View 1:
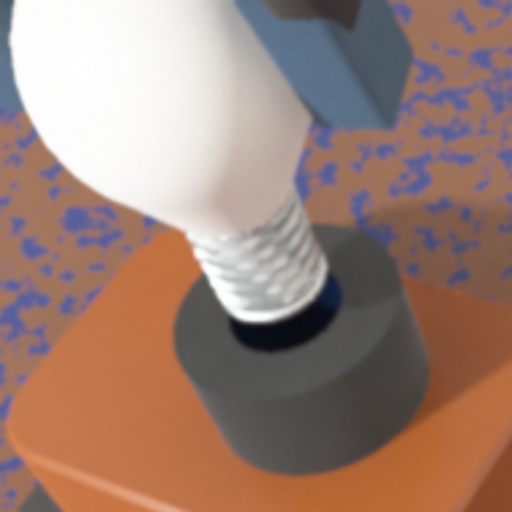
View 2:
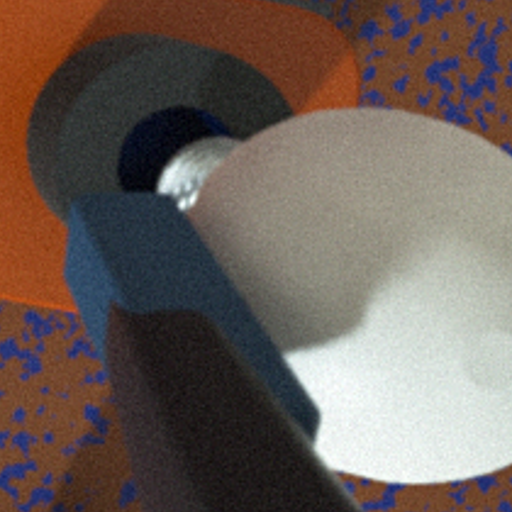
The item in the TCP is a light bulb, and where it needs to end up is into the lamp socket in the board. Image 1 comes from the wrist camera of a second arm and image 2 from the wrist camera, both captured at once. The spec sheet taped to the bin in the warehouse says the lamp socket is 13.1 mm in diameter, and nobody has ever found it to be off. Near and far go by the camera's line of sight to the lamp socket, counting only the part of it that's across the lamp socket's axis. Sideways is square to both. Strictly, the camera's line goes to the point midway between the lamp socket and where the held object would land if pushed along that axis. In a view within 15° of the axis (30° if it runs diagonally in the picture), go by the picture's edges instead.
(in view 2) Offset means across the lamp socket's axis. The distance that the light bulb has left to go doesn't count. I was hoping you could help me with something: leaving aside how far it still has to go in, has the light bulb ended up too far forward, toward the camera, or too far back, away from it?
back
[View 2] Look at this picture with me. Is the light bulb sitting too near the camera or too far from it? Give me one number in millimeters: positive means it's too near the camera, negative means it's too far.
-2 mm
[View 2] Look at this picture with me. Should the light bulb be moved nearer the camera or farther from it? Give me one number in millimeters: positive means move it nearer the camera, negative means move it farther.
+2 mm
